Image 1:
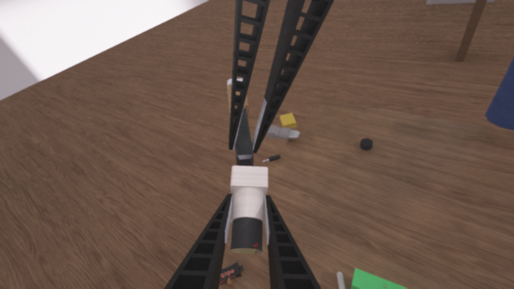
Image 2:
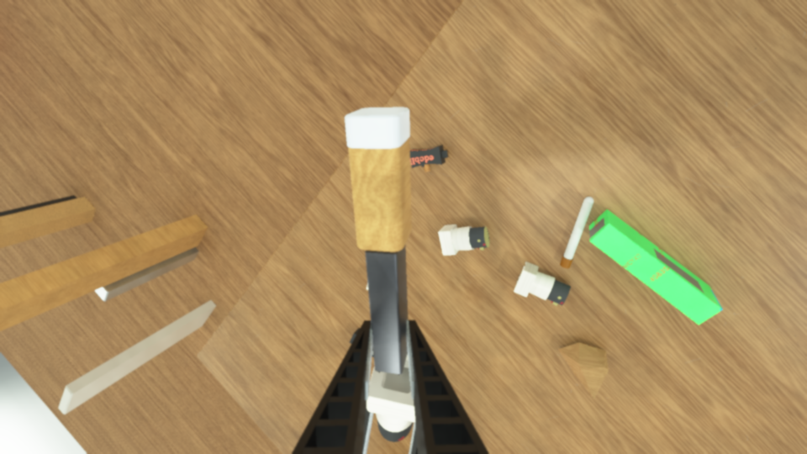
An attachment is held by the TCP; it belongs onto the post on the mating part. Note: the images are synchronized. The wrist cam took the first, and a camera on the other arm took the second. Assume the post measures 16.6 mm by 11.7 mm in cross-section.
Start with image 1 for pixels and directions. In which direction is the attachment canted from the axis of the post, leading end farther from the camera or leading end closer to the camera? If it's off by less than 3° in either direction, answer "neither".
closer
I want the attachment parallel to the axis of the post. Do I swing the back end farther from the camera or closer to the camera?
closer
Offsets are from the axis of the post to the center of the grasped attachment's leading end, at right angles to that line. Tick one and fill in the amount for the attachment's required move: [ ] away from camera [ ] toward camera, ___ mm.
Toward camera, 2 mm
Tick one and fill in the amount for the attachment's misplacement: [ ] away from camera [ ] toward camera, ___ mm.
Away from camera, 2 mm
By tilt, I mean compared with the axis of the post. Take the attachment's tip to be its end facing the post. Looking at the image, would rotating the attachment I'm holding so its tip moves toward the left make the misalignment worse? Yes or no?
No
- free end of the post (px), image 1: (245, 165)
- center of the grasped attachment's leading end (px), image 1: (249, 175)
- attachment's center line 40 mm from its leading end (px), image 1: (246, 236)
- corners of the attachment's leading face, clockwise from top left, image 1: (231, 165), (268, 166), (265, 183), (233, 182)
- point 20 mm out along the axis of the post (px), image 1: (248, 188)
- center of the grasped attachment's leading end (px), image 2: (399, 371)
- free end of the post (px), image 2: (392, 361)
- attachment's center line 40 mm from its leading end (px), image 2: (396, 412)
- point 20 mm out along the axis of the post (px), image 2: (394, 396)
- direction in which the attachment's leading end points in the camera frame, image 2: [0.05, -0.76, -0.65]
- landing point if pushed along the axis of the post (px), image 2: (399, 358)
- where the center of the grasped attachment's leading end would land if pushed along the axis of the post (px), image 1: (248, 167)
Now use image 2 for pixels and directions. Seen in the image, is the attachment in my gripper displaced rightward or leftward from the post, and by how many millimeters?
Rightward, 3 mm
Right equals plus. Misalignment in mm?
3 mm
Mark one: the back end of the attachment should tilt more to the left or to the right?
right
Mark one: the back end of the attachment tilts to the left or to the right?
left
